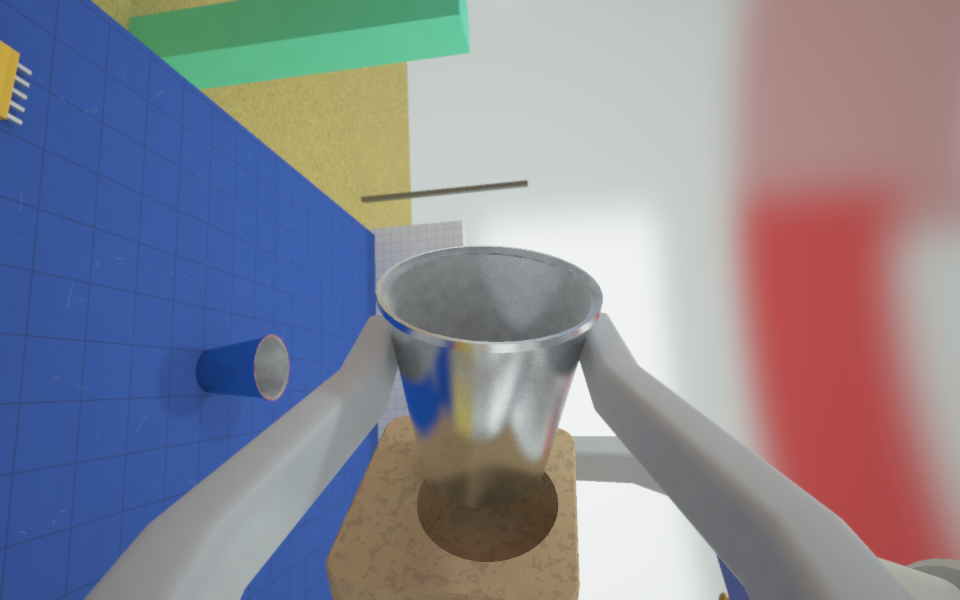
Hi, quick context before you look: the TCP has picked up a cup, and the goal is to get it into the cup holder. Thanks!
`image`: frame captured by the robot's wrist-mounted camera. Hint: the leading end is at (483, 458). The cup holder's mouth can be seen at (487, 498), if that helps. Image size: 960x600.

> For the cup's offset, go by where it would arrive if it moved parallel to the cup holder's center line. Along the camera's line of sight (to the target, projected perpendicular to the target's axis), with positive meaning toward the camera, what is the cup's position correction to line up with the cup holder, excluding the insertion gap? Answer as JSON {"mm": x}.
{"mm": 12.7}
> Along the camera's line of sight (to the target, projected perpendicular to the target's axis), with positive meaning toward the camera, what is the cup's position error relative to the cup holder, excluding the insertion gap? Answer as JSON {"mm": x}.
{"mm": -12.7}
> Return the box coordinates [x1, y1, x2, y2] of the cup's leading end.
[421, 417, 544, 508]
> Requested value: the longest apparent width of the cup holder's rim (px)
141 px
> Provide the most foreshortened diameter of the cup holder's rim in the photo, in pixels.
113 px
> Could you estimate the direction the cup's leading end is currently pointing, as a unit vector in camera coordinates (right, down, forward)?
[-0.03, 0.89, 0.45]
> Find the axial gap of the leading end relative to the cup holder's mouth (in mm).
2.6 mm
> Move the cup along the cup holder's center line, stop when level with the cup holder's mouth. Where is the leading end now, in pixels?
(483, 464)
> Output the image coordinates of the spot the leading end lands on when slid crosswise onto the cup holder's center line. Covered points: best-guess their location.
(487, 491)
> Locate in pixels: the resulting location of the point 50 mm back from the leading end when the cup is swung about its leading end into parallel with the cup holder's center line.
(479, 311)
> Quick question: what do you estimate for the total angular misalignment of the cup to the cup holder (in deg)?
3 degrees
